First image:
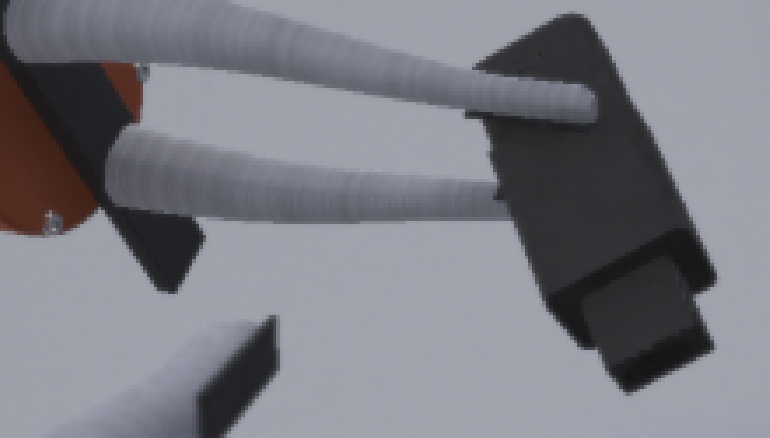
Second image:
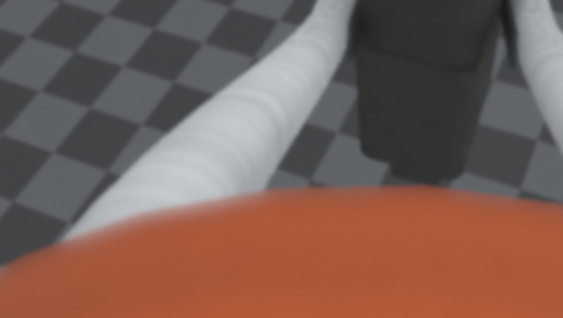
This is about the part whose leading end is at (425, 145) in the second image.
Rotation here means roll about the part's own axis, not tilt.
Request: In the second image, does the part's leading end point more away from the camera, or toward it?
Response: Away

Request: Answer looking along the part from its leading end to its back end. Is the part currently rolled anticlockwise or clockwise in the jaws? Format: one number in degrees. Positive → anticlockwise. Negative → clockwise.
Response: 13
